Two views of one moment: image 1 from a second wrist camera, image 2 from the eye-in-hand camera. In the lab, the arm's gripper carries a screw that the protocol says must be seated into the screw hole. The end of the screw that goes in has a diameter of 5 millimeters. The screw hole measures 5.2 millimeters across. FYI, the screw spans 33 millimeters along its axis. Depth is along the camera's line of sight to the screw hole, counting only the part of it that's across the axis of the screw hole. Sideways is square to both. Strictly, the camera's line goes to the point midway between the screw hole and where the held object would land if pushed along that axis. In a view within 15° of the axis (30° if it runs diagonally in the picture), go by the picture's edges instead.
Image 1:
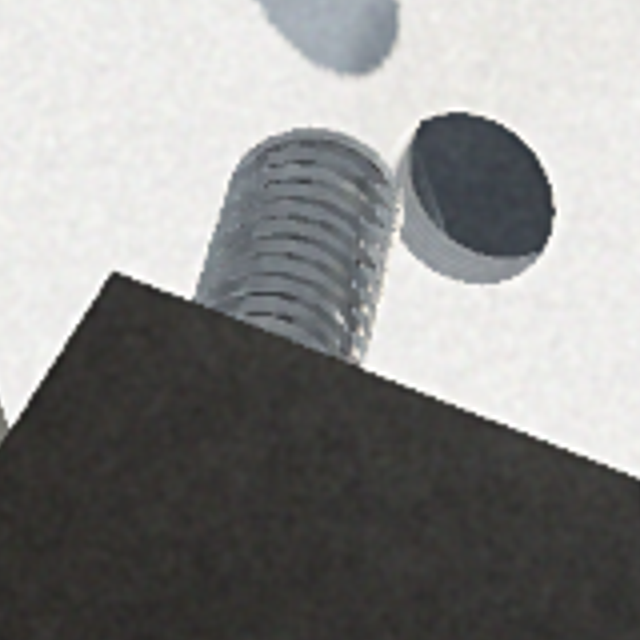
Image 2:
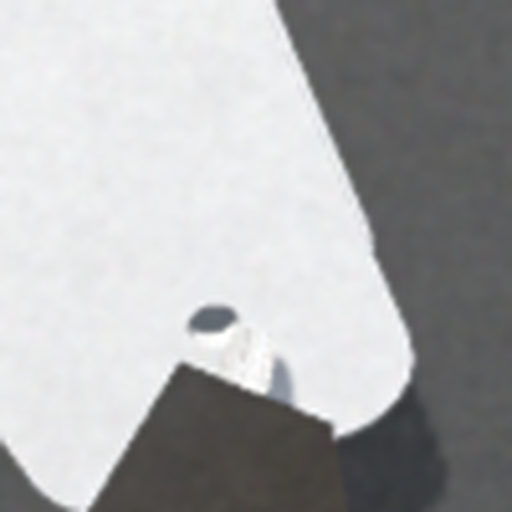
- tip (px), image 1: [317, 199]
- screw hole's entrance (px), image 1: [468, 198]
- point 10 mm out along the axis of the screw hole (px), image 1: [323, 344]
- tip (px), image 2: [252, 346]
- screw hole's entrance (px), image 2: [214, 325]
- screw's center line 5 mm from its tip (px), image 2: [244, 374]
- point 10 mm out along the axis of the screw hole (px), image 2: [226, 392]
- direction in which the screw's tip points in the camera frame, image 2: [0.00, -0.39, 0.92]
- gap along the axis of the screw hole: 2.9 mm
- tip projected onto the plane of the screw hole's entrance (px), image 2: [248, 327]
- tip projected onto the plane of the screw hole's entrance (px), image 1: [360, 159]
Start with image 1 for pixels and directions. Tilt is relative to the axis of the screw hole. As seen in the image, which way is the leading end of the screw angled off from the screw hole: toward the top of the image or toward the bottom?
top
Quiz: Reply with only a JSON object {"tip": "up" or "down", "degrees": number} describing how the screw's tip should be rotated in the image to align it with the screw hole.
{"tip": "down", "degrees": 16}
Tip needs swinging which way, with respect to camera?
Toward the camera.
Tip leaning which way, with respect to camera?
Away from the camera.
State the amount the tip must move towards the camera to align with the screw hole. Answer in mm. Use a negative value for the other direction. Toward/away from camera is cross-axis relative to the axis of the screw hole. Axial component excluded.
1.7
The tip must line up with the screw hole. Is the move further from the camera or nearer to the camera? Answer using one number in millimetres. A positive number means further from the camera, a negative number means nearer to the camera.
-1.7
